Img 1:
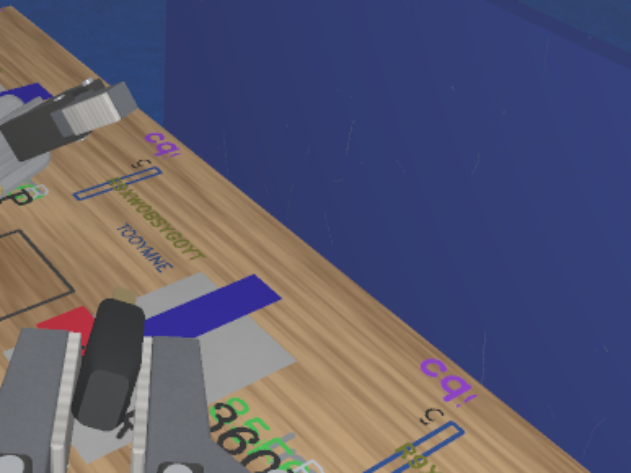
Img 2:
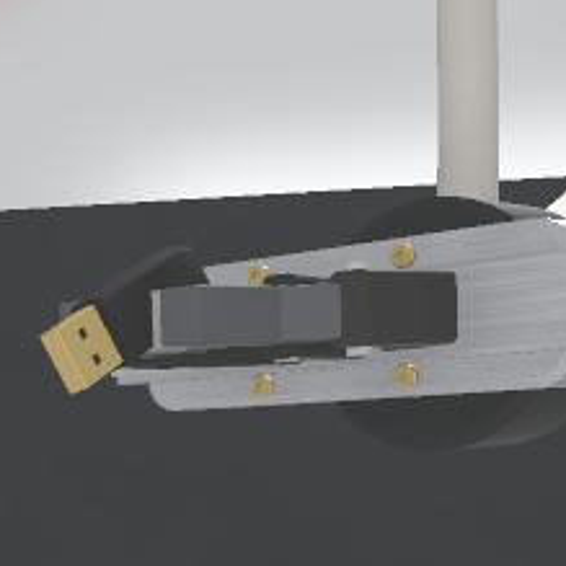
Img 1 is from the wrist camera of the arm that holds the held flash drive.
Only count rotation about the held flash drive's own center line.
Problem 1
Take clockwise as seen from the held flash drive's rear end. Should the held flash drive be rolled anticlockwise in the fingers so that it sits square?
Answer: Yes

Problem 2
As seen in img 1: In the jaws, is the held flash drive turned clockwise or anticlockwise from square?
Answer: Clockwise

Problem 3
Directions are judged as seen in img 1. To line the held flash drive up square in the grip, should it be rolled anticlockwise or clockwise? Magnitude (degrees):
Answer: Anticlockwise, 14°
